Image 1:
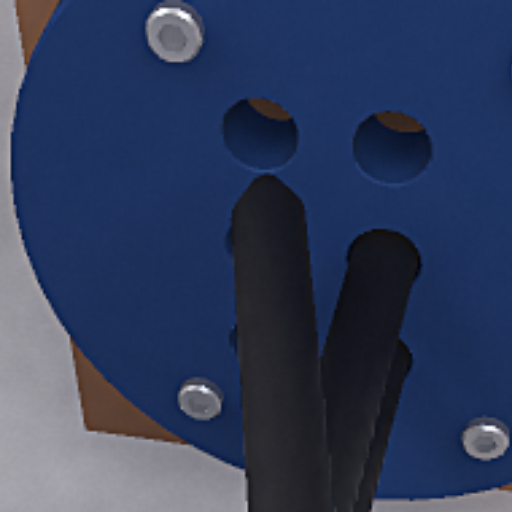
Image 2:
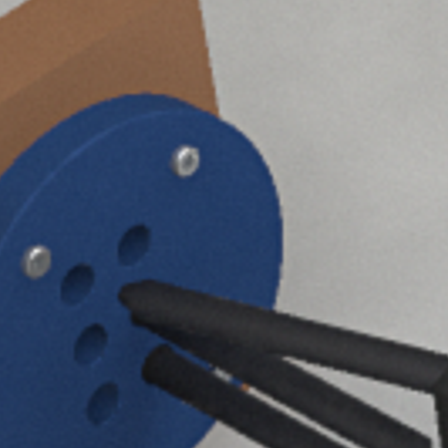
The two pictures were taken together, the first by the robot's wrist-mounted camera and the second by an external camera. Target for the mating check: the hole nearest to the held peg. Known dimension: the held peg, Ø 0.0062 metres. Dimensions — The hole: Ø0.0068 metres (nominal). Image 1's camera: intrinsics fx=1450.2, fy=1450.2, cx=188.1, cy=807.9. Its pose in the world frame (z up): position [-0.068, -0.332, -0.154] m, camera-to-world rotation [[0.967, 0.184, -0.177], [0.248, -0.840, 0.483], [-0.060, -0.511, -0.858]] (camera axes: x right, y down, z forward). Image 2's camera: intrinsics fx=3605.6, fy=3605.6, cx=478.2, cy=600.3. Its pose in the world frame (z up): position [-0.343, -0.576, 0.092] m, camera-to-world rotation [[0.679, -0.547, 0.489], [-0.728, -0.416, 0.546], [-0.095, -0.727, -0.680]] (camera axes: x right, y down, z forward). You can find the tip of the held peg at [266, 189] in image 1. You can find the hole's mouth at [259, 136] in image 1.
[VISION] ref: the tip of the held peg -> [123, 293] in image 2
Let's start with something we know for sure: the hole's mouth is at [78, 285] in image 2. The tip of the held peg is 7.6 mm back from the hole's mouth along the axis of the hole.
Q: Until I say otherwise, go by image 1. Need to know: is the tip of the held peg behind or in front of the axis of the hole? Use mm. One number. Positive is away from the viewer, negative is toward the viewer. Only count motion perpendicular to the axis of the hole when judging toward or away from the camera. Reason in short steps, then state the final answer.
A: Image 1: tip at [266, 189], hole at [259, 136]
Image 2: tip at [123, 293], hole at [78, 285]
Let g be the gap along the axis, d the offset away from image 1's camera, and s the offset to the right in image 1
s ≈ 2.0 mm
In image 1 it looks 3.6 mm out along the axis: 0.6 g + 0.8 d - 0.01 s = 3.6
In image 2 it looks -2.1 mm across the axis (down is positive): 0.83 d - 0.56 s = -2.1
Solving: g = 7.6 mm, d = -1.2 mm
Answer: -1.2

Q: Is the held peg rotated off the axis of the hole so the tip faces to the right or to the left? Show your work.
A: Tip at [266, 189]
30 mm back along its center line: [286, 449]
If it were straight, that would be at [176, 445]
The difference has a component of 104.0 px to the right
At about 13.54 px/mm, that's 104.0 / 13.54 = 7.7 mm
Its back end leans asin(7.7 / 30) = 15° that way, so its tip points to the left
Answer: left

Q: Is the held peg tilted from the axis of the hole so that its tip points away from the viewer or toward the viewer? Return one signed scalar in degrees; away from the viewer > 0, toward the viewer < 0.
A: 5

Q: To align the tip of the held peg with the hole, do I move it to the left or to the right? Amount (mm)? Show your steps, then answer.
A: Tip at [266, 189], hole at [259, 136]
Gap along the axis ≈ 7.6 mm
Pushed straight in, it lands at [285, 133]
Its miss has a component of 23.5 px to the right
Scale that way ≈ 11.56 px/mm
Offset = 23.5 / 11.56 = 2.0 mm
Answer: 2.0 mm left
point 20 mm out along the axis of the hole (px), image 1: [204, 288]
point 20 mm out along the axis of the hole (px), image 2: [169, 335]
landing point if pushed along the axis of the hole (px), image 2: [89, 274]
